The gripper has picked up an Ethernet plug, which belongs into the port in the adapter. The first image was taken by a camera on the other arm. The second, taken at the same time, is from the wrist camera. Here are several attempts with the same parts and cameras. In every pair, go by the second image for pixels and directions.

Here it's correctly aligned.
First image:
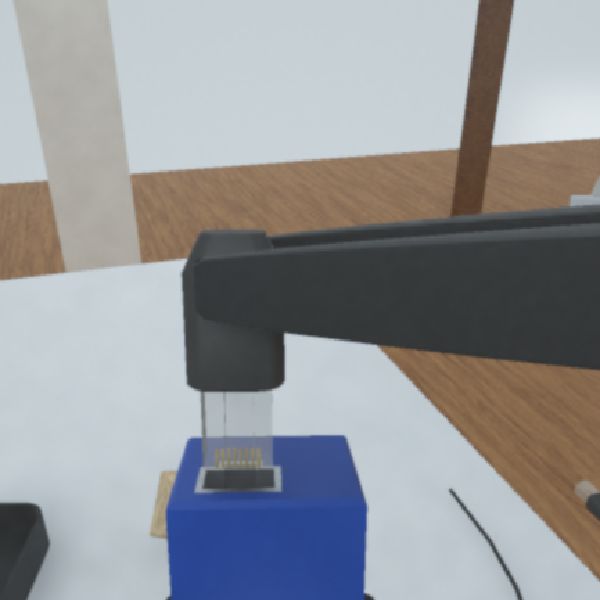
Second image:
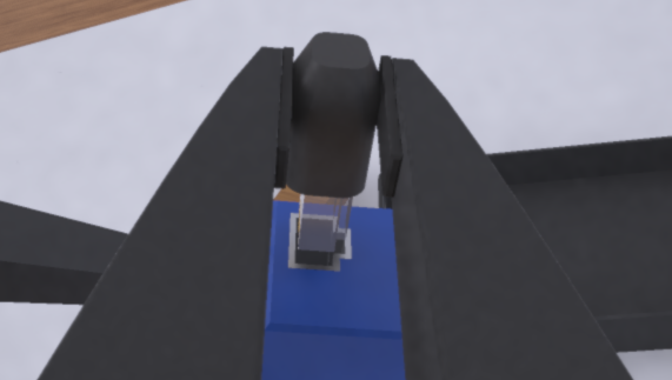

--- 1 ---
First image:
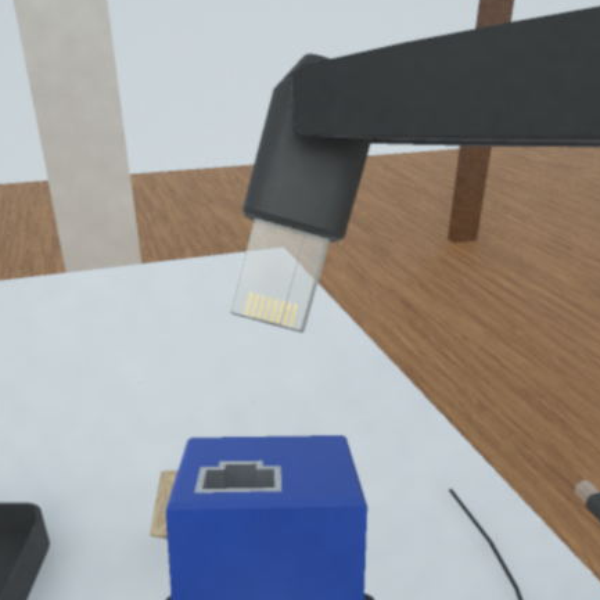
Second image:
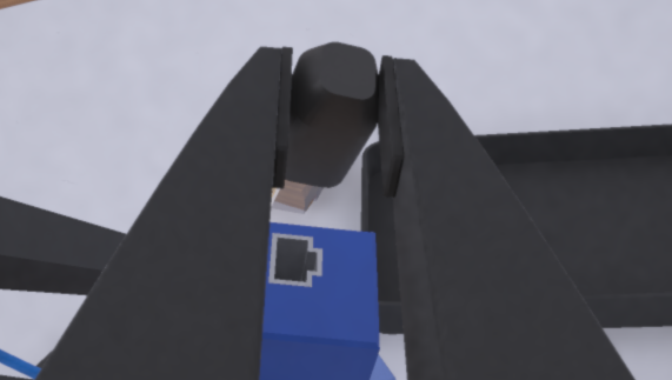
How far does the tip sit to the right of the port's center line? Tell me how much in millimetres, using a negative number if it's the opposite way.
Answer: -2.9
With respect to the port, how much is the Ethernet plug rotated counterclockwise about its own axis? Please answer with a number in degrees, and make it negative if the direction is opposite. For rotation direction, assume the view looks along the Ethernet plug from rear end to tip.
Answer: +1
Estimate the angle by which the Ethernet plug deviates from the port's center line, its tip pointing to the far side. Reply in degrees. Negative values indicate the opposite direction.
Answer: +15
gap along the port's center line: 28.7 mm

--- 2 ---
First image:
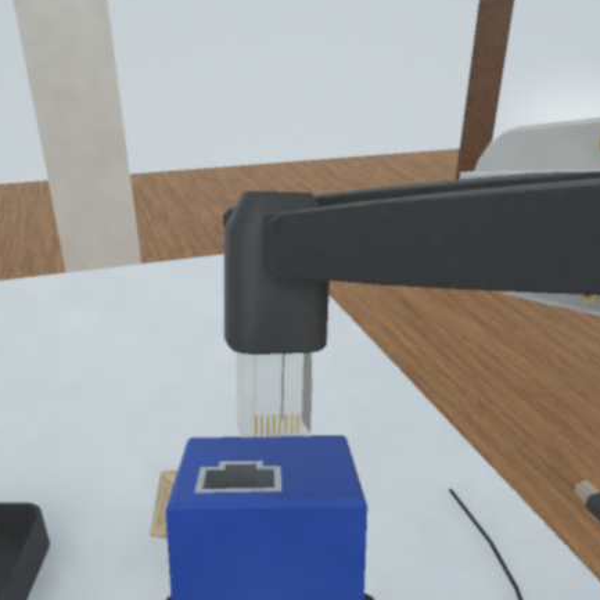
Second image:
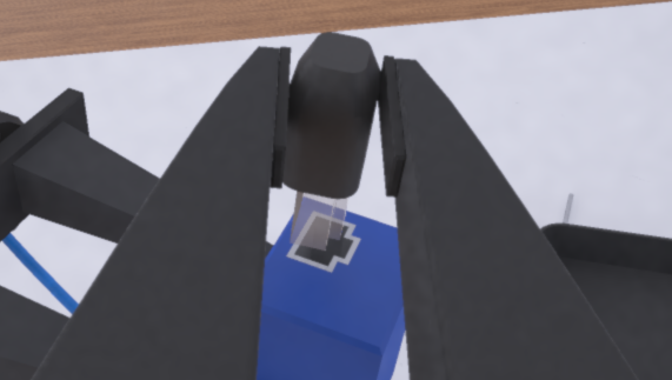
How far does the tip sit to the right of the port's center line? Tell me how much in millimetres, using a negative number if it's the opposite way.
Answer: -2.1
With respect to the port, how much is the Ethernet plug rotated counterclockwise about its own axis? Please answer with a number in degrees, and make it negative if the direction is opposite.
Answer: +11
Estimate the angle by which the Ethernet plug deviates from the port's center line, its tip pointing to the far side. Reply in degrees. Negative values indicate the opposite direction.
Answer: +2
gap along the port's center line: 9.2 mm

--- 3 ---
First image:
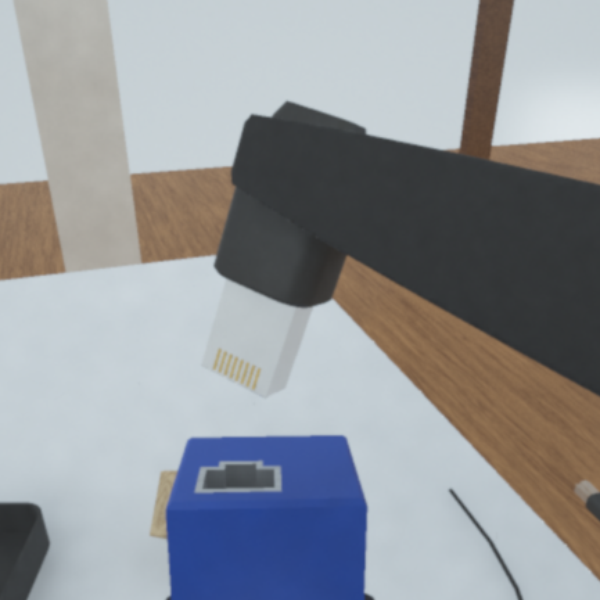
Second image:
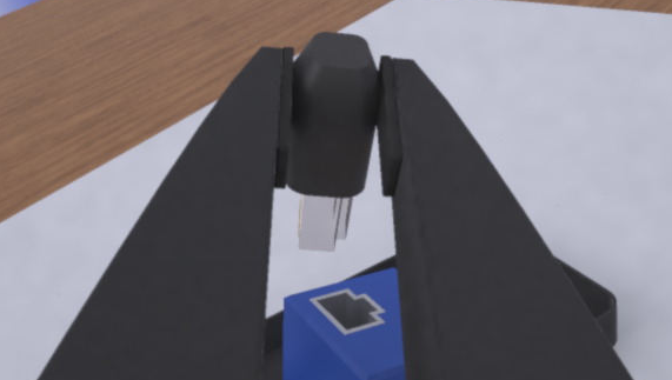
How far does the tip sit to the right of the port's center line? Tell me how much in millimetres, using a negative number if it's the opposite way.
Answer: -6.5
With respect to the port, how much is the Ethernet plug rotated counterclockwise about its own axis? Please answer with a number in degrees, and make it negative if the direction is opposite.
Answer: -28
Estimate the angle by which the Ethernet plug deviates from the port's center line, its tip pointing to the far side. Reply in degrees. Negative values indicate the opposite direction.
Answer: +18
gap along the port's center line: 21.2 mm
